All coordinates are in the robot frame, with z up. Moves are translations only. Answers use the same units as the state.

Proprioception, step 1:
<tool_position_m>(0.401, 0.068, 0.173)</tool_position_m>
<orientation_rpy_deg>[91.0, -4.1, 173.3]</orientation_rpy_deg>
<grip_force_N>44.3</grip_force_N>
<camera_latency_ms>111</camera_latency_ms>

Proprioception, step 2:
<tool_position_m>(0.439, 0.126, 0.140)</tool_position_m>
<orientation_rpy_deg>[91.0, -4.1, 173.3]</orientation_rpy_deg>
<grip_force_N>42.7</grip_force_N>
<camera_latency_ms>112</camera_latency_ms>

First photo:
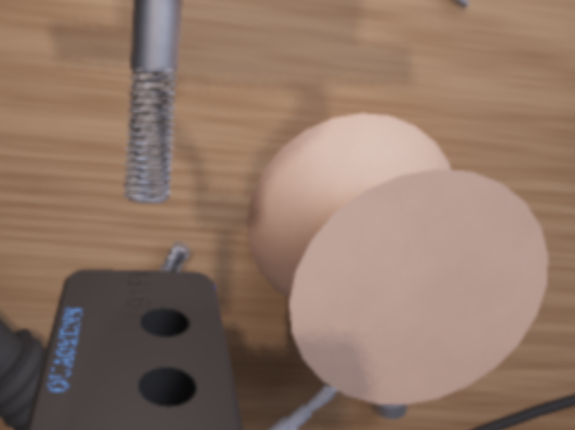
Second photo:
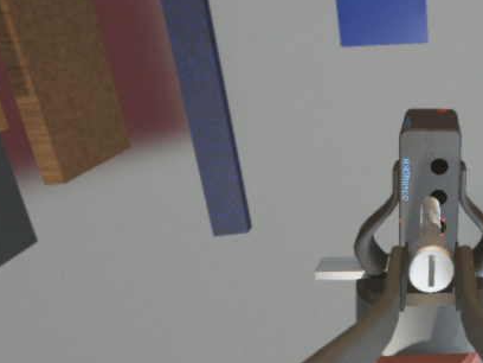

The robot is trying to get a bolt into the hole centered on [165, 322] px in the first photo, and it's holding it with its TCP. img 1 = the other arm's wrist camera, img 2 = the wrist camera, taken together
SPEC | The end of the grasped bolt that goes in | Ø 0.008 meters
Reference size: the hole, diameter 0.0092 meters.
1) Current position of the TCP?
(0.439, 0.126, 0.140)
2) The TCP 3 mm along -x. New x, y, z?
(0.436, 0.126, 0.140)
